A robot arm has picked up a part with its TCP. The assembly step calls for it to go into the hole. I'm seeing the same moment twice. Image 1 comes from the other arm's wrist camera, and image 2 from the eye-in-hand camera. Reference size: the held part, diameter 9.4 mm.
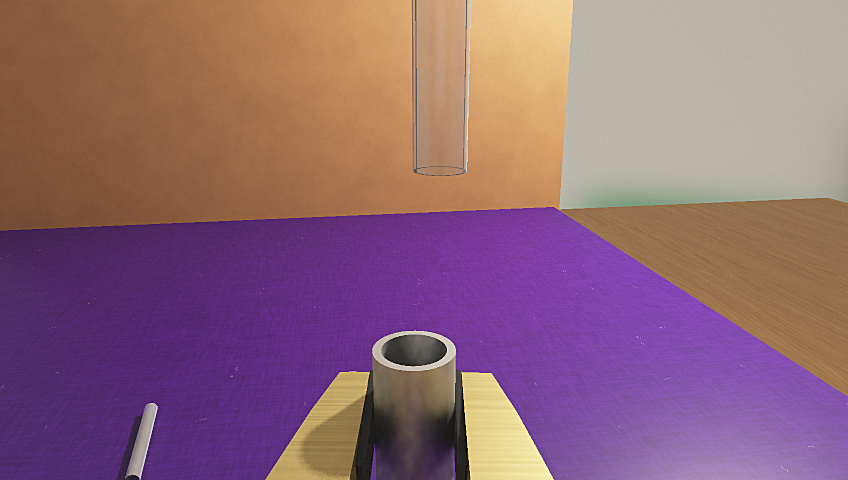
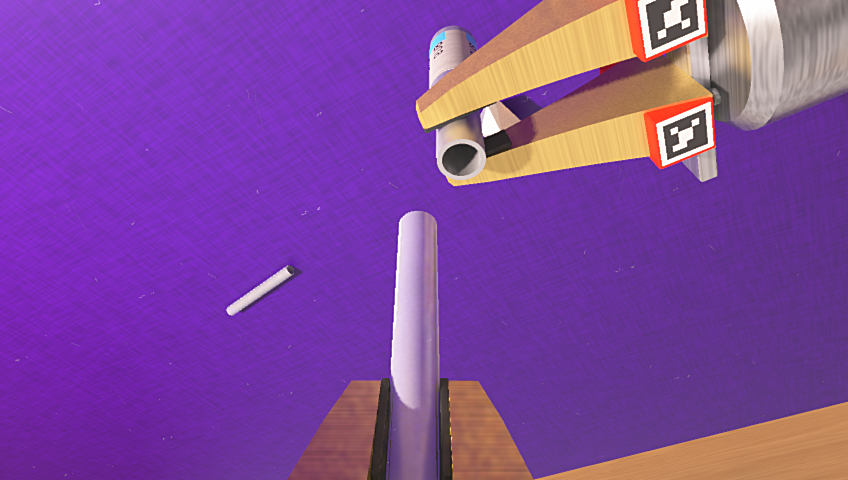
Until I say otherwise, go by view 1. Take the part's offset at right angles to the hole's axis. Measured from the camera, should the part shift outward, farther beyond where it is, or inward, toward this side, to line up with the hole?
Inward
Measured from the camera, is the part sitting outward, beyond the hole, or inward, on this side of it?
Outward
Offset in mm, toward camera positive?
-11.1 mm
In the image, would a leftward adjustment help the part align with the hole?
Yes
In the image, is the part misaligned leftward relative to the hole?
No
